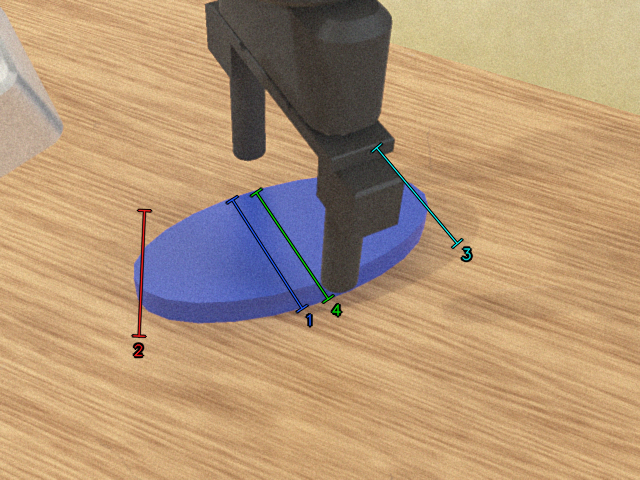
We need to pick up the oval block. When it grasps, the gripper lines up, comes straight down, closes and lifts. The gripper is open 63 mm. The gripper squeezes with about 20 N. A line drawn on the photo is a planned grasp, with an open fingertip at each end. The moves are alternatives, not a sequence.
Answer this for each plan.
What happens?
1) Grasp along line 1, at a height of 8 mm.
It's held firmly, and lifts cleanly.
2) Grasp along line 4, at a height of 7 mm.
It's held firmly, and lifts cleanly.
